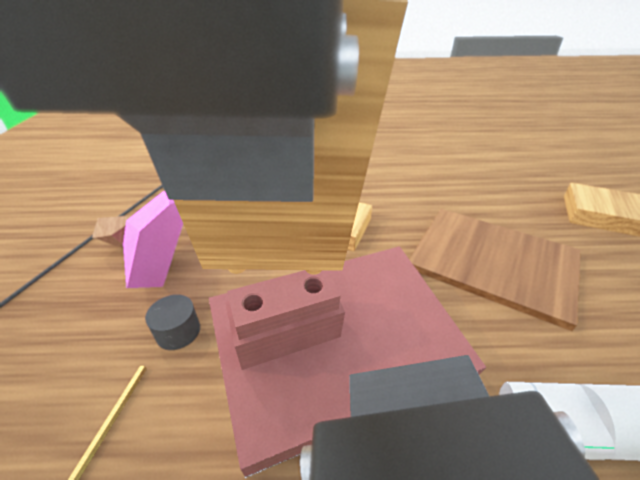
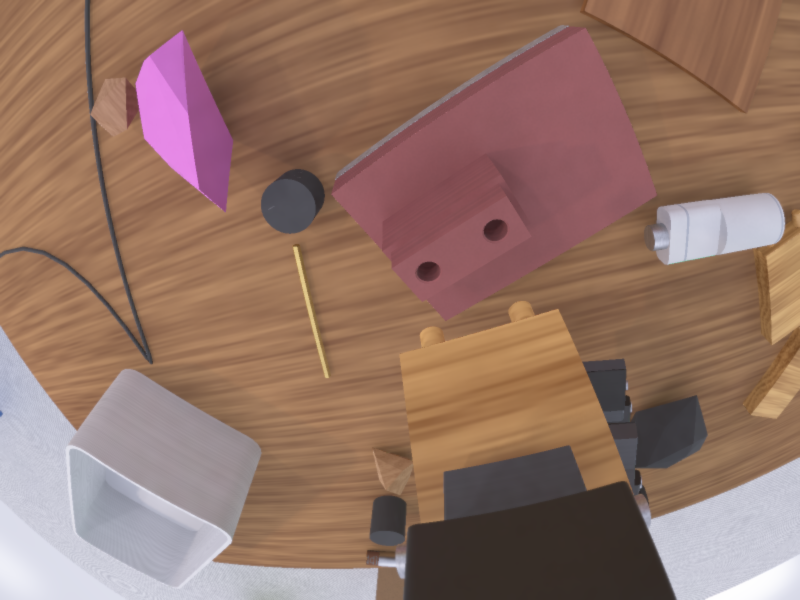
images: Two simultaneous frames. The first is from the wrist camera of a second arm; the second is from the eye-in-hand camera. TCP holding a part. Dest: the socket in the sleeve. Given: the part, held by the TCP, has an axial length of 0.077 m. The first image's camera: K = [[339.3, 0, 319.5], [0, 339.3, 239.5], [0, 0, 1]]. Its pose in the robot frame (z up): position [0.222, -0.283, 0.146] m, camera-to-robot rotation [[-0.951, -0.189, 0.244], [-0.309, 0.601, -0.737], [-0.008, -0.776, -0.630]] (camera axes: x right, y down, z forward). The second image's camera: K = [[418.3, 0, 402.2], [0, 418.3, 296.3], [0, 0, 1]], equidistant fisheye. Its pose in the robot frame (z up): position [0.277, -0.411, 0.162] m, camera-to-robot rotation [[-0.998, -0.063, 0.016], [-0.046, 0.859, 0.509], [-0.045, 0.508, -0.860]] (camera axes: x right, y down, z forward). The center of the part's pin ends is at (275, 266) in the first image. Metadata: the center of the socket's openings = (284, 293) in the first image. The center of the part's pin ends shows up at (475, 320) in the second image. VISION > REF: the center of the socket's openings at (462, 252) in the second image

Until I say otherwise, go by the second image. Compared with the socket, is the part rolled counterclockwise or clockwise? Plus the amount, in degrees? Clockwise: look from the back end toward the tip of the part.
Clockwise, 18.8°

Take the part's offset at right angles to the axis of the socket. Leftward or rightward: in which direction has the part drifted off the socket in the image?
Leftward

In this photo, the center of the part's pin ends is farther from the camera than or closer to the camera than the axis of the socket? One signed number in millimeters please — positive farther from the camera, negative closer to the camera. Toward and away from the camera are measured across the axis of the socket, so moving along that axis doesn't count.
6.1

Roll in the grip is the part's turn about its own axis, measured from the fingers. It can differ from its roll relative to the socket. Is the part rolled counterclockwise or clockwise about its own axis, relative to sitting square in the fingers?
Counterclockwise

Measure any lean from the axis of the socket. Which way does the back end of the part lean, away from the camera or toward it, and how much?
Away from the camera, 8.8 degrees.

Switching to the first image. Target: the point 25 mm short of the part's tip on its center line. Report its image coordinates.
(272, 217)

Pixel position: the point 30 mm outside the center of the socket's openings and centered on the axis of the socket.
(280, 238)

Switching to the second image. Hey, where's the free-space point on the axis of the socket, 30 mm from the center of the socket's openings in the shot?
(481, 317)

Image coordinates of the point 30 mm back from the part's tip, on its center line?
(503, 422)

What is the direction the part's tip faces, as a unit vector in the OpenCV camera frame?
[-0.10, -0.70, 0.70]

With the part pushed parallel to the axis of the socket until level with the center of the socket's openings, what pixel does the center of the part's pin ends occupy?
(461, 270)

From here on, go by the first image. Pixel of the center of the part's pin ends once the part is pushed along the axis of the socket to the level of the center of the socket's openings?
(279, 307)
